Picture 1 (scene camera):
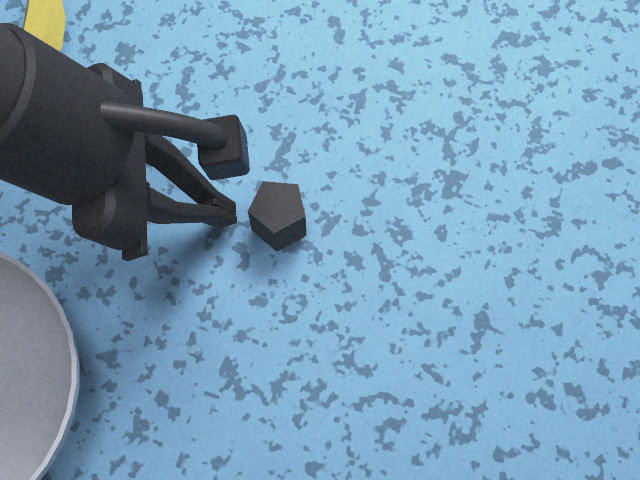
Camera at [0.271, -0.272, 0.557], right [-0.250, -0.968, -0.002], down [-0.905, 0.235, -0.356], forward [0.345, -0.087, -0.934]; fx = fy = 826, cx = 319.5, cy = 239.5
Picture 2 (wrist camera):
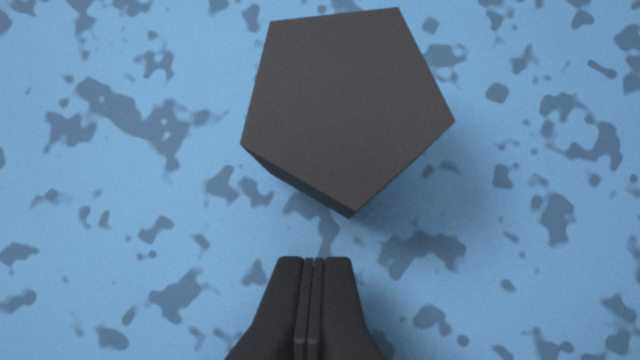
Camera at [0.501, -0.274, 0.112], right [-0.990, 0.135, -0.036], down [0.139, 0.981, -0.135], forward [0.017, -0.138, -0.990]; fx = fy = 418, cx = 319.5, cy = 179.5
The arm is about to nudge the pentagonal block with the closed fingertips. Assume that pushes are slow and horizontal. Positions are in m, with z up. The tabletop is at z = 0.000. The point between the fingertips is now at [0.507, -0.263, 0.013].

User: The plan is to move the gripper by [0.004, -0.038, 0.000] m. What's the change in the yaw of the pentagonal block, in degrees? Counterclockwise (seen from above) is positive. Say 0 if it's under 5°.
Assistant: -27
